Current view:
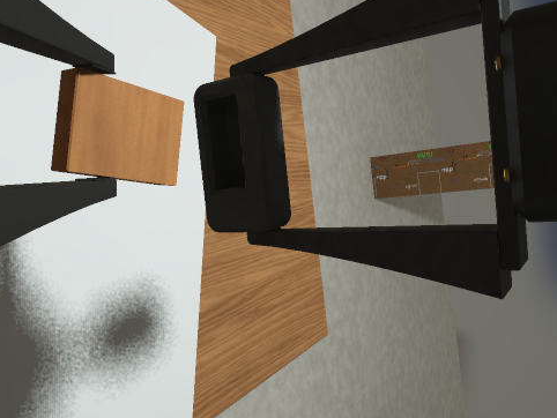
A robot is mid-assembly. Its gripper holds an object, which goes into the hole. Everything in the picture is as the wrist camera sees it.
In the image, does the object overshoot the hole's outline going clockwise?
Yes.
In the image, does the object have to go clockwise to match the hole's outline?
No.
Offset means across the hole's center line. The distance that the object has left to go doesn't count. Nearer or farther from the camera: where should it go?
nearer
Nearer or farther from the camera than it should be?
farther
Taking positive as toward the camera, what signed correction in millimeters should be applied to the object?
+2 mm
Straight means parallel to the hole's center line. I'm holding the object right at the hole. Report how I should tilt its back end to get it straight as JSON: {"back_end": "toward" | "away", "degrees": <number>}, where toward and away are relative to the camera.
{"back_end": "toward", "degrees": 2}
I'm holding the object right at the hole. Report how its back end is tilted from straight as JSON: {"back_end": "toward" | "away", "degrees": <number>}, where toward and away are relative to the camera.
{"back_end": "away", "degrees": 2}
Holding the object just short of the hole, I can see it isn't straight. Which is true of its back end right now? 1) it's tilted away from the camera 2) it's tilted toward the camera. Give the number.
1
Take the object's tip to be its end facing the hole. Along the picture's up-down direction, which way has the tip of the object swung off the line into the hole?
Downward
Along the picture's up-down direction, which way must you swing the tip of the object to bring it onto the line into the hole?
Upward
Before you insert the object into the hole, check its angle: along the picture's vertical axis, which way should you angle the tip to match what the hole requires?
Up
